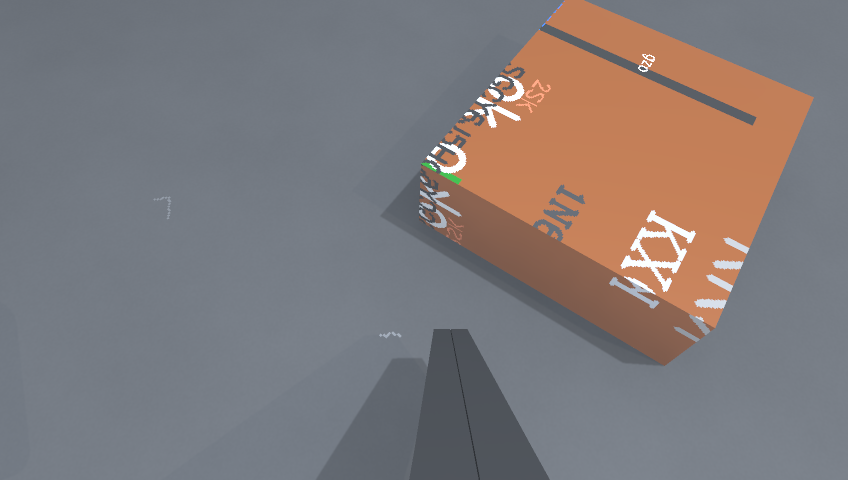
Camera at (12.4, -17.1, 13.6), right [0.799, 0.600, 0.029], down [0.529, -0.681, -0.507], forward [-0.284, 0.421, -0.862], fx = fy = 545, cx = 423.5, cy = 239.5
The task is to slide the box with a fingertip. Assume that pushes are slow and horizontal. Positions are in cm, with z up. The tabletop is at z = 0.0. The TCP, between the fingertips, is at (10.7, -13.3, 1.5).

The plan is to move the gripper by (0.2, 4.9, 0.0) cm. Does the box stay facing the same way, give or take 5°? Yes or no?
Yes
